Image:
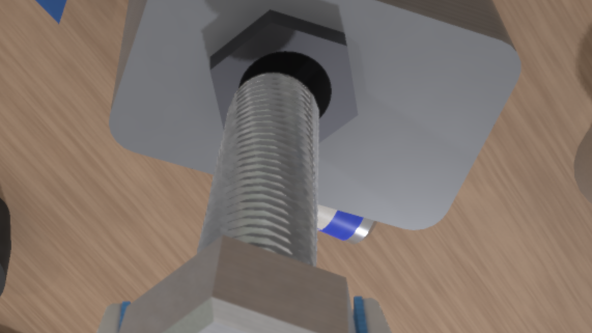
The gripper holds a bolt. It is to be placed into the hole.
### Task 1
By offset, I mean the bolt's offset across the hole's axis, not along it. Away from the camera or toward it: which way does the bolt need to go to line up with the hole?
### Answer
away

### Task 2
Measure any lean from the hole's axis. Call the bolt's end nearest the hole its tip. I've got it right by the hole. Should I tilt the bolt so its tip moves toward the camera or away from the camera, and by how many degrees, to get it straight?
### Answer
Tip toward the camera, 10°

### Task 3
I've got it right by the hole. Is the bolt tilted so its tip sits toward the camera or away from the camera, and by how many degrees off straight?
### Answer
Tip away from the camera, 10°

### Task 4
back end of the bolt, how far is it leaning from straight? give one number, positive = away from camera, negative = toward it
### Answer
-10°

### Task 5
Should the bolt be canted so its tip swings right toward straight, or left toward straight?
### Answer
Left

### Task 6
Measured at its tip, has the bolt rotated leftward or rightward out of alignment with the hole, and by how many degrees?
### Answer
Rightward, 4°

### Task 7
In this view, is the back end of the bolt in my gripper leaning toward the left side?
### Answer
Yes

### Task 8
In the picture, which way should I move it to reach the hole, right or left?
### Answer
right

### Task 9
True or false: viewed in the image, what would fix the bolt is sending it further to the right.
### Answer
True

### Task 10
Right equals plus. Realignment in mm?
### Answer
2.9 mm
